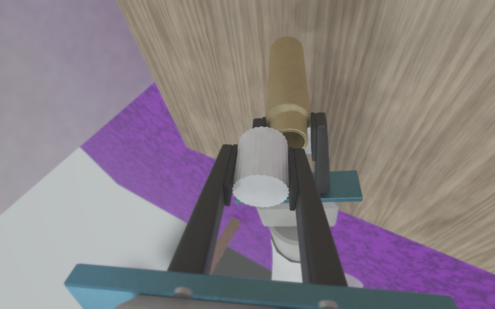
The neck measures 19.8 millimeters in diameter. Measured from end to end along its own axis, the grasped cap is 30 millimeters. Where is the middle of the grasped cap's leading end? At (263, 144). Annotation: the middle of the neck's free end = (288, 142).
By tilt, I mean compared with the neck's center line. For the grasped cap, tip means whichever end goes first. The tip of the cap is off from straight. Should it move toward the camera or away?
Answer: toward
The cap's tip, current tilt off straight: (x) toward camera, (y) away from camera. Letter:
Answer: y
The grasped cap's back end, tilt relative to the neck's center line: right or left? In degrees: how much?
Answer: 0 deg
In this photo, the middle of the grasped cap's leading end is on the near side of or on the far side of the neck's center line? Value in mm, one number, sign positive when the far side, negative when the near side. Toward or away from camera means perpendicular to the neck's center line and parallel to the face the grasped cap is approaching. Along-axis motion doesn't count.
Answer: +1
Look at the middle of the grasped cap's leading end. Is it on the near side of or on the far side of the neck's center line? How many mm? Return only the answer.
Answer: 1 mm to the far side
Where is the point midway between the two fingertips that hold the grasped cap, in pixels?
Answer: (262, 154)
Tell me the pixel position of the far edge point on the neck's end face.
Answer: (287, 154)
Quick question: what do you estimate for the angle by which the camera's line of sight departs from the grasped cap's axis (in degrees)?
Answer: 45
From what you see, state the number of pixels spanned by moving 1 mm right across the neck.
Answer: 2.0
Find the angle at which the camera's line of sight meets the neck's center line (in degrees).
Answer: 48
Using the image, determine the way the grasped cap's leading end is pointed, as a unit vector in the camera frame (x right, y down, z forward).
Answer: [0.08, -0.73, 0.67]
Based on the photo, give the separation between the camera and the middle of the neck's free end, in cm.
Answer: 13.1 cm
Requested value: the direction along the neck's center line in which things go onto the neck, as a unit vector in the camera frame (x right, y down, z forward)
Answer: [0.08, -0.77, 0.63]
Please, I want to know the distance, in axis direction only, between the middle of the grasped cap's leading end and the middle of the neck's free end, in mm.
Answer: 1
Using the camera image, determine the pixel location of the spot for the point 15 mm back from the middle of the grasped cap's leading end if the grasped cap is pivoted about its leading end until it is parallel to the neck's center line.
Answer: (261, 167)
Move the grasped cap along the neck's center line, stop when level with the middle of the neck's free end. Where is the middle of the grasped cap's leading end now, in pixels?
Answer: (263, 143)
